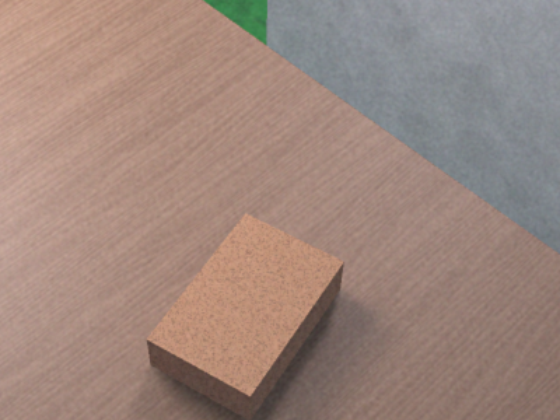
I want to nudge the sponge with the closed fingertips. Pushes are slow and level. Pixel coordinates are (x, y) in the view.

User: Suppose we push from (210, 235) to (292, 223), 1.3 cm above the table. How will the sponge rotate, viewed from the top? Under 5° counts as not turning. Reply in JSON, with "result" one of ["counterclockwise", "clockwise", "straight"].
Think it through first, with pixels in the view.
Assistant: In the view, it goes mostly right.
The center of mass is at (247, 313).
The push's line passes above the center of mass.
Pushing right, above the center of mass, turns it clockwise.
Answer: {"result": "clockwise"}
